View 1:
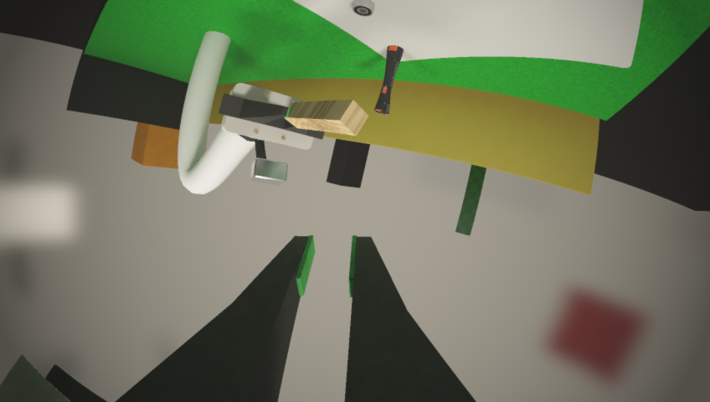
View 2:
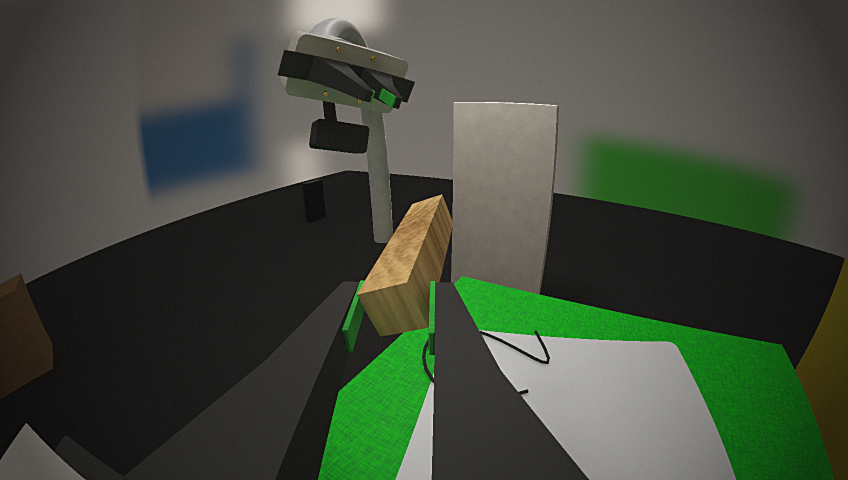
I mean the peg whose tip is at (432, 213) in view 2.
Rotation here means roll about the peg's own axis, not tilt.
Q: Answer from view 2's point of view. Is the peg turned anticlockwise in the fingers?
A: yes

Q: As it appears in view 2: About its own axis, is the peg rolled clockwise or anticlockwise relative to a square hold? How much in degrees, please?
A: anticlockwise, 20°
